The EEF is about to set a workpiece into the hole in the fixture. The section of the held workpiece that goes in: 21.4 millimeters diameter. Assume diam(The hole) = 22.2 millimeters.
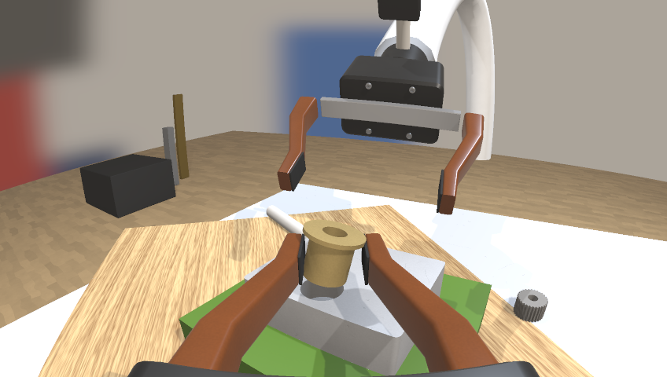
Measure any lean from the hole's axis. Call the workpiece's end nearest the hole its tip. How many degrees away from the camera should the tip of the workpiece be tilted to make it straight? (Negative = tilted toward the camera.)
3°
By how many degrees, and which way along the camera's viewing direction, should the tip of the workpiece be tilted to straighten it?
3° away from the camera
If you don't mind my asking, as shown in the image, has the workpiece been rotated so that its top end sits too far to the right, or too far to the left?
Its top end sits 13° too far to the right.
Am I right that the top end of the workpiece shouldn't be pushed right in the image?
Yes
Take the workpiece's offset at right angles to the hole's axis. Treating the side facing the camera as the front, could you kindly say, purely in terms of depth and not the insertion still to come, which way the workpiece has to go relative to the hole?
Toward the back
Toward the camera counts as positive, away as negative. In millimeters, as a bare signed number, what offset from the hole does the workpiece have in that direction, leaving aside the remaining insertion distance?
7.4
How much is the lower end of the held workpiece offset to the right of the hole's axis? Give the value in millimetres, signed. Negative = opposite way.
1.3
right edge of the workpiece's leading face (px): [346, 279]
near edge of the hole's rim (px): [322, 300]
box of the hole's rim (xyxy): [300, 276, 343, 300]
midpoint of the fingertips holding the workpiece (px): [333, 247]
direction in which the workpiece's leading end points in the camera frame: [-0.22, 0.95, 0.23]
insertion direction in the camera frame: [0.00, 0.95, 0.30]
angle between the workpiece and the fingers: 94°
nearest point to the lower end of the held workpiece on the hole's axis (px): [321, 267]
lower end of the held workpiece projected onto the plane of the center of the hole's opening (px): [324, 296]
